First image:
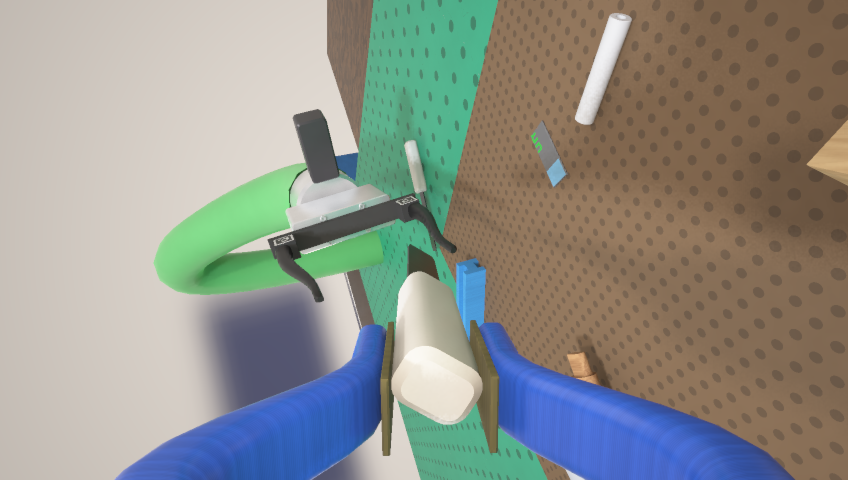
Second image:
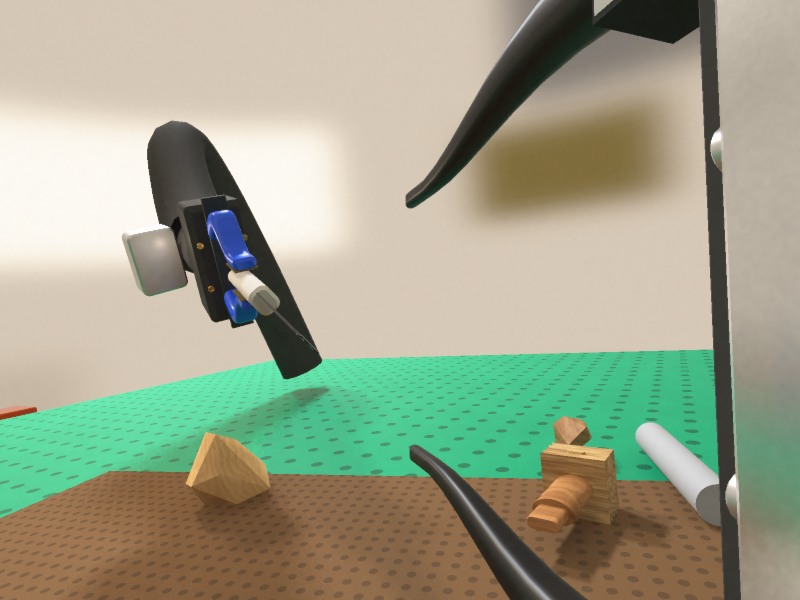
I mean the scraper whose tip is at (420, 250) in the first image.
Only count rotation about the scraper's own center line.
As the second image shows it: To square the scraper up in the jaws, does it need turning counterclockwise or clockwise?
clockwise
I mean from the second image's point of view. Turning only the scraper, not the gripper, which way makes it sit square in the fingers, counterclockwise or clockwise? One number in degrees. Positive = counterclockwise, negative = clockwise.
-32
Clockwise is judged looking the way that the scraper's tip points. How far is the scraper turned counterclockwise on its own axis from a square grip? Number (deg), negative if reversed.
-32
